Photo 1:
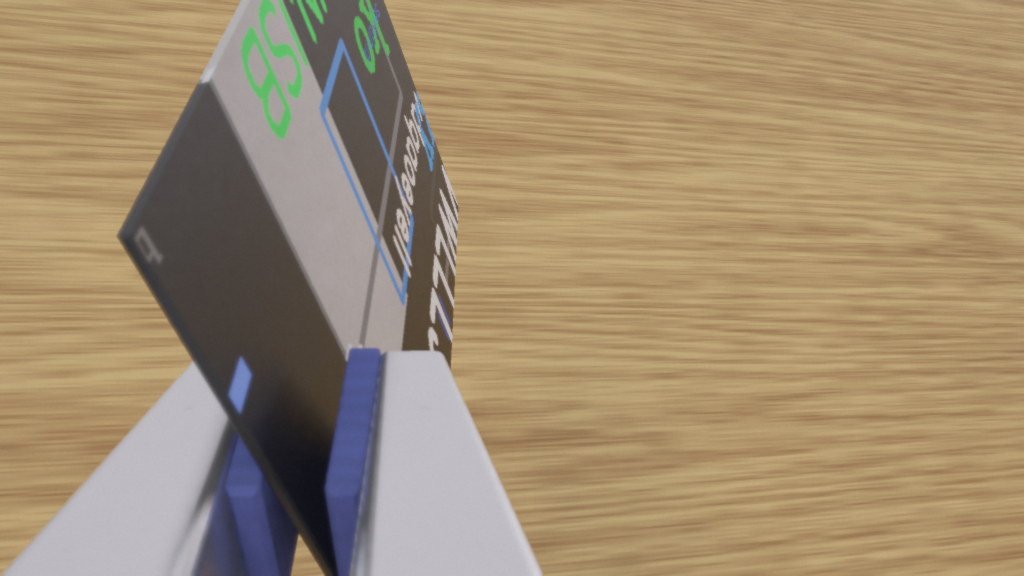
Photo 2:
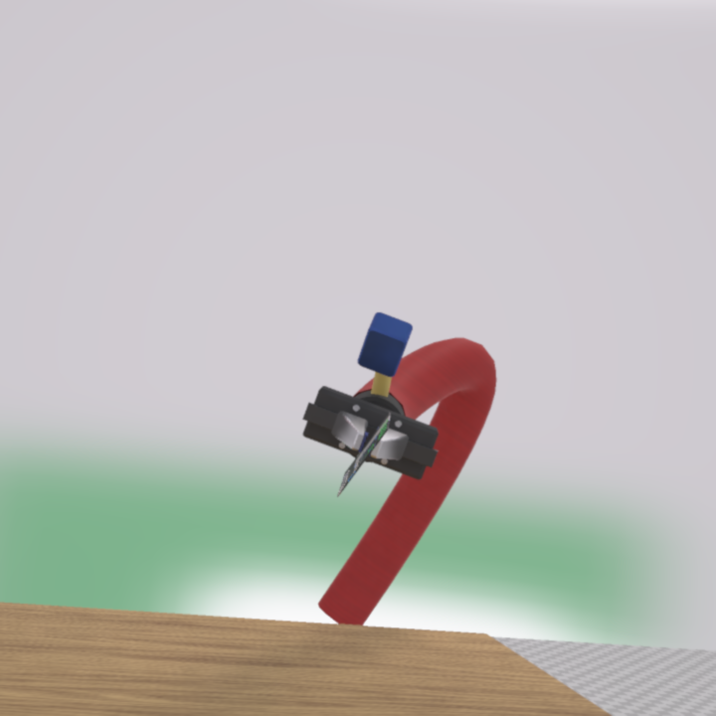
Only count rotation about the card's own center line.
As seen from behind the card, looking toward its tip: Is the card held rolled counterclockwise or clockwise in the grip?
counterclockwise

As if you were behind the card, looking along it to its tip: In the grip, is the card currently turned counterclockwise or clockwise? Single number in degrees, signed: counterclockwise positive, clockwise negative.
16

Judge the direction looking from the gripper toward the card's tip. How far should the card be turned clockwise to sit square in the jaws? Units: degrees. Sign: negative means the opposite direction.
16
